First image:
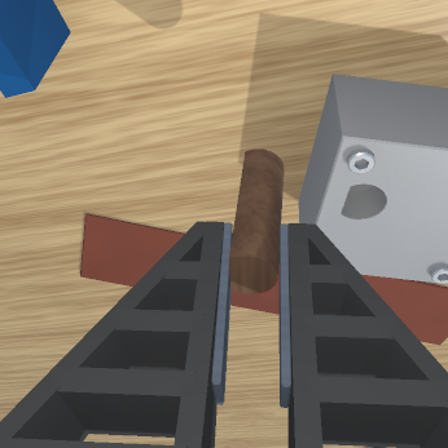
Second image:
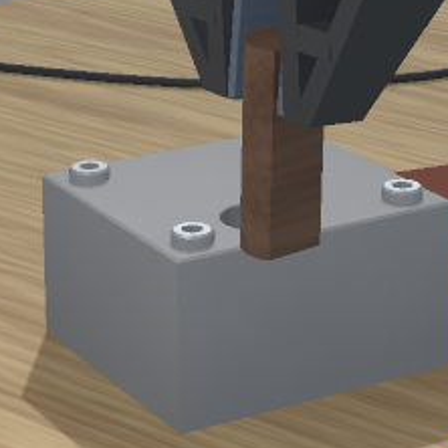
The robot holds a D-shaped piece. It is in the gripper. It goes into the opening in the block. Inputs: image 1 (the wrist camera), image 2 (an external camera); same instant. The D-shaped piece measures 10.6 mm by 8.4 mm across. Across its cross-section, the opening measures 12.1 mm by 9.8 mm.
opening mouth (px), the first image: (360, 202)
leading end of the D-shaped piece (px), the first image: (259, 168)
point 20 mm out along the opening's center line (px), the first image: (372, 269)
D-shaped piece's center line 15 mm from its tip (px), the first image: (253, 218)
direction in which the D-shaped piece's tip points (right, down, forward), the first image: [0.11, -0.64, 0.76]
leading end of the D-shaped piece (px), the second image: (279, 245)
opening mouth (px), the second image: (261, 216)
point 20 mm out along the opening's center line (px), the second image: (260, 84)
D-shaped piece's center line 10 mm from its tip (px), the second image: (281, 174)
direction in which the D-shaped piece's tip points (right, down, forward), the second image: [-0.01, 0.96, 0.30]
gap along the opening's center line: 6.8 mm
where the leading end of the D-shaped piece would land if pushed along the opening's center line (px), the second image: (279, 293)
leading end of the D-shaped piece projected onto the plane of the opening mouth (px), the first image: (260, 148)
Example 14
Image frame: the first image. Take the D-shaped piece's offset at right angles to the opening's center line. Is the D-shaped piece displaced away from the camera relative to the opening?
No
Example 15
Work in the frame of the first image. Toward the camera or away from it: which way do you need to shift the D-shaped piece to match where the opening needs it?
Away
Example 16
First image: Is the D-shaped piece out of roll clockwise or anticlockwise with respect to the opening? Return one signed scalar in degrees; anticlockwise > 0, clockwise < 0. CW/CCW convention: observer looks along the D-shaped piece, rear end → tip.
7.8
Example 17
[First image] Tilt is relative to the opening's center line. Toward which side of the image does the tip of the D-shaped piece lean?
Right
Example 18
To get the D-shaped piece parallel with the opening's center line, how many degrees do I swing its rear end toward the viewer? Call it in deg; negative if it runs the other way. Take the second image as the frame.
-2.8
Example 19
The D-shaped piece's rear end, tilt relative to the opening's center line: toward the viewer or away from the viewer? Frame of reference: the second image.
toward
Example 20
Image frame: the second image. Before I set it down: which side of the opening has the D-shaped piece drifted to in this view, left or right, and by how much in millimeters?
Right, 2.6 millimeters
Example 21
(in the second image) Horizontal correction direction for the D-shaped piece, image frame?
left
